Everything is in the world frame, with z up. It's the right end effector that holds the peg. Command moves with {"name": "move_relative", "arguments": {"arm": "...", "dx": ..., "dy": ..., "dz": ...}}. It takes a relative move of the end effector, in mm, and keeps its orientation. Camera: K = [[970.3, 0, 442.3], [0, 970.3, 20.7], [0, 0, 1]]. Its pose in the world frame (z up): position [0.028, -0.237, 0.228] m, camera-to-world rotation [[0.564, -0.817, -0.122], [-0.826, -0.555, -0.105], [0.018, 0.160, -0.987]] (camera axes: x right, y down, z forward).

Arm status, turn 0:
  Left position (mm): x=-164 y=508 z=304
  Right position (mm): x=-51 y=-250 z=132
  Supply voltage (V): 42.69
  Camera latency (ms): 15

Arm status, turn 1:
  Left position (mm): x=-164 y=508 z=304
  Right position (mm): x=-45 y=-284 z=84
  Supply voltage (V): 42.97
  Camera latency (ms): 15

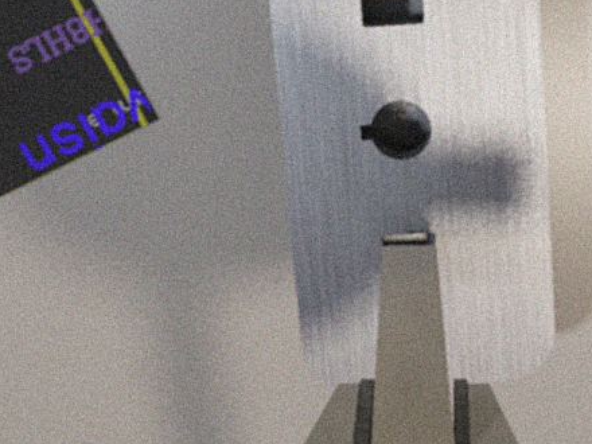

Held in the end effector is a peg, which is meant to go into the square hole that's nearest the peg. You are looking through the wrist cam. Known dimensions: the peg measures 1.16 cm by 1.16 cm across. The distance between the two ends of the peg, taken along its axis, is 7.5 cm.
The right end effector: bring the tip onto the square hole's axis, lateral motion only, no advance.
{"name": "move_relative", "arguments": {"arm": "right", "dx": -1, "dy": 0, "dz": 0}}
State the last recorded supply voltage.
42.97 V
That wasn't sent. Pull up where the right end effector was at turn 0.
x=-51 y=-250 z=132
